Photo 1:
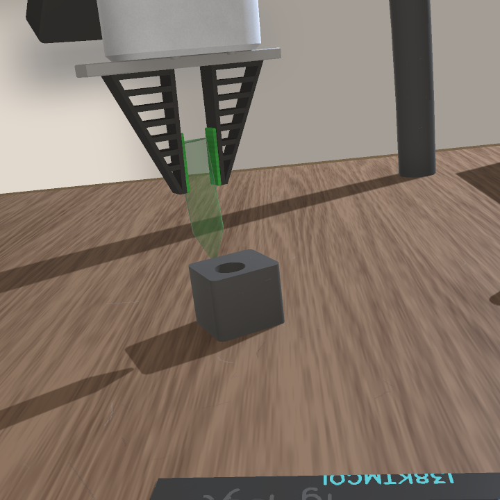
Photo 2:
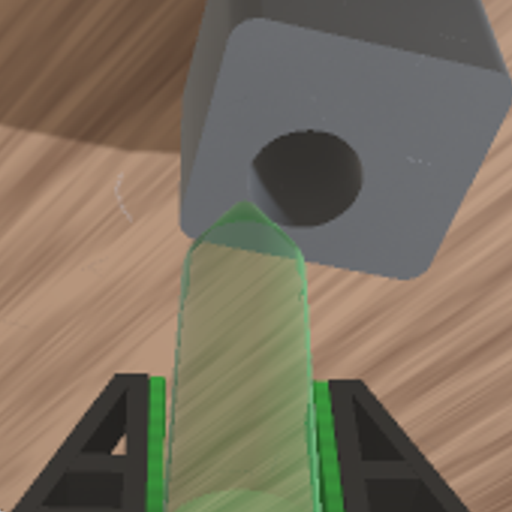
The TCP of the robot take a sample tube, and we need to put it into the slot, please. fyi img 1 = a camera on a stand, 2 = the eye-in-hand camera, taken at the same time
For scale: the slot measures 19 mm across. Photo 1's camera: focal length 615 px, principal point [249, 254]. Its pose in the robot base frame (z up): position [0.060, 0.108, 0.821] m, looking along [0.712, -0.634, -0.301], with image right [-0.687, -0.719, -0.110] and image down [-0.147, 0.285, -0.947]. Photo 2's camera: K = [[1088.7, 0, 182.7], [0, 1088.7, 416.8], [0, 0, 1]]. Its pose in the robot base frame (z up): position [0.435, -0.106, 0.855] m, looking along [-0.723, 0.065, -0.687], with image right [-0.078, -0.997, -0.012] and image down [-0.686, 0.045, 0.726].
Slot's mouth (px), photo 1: [229, 267]
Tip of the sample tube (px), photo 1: [213, 257]
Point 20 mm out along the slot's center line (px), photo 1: [225, 235]
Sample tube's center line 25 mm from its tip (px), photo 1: [205, 216]
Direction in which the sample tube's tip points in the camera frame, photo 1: [0.17, 0.95, 0.27]
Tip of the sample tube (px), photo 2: [244, 213]
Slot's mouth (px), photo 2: [304, 180]
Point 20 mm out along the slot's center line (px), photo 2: [313, 257]
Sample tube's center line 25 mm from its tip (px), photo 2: [243, 309]
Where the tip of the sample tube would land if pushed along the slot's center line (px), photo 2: [242, 178]
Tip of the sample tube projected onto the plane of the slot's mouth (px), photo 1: [215, 272]
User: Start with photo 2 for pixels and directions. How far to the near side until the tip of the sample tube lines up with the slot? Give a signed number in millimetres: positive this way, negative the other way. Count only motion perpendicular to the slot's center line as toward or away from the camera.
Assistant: -1.7
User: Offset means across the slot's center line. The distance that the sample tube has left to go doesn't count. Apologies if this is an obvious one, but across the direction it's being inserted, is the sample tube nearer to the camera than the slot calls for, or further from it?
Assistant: nearer
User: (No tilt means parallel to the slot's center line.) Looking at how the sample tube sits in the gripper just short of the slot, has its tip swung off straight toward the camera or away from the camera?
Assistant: Its tip has swung 4° away from the camera.
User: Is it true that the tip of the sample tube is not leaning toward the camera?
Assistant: Yes
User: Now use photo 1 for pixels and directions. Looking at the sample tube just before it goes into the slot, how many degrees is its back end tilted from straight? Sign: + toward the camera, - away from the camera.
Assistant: -2°
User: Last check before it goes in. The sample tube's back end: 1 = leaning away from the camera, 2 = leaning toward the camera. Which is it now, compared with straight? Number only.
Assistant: 1
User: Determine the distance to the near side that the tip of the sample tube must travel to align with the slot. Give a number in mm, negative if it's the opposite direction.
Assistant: -5.4
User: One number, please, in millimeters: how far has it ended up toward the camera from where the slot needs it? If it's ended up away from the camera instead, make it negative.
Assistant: +5.4 mm
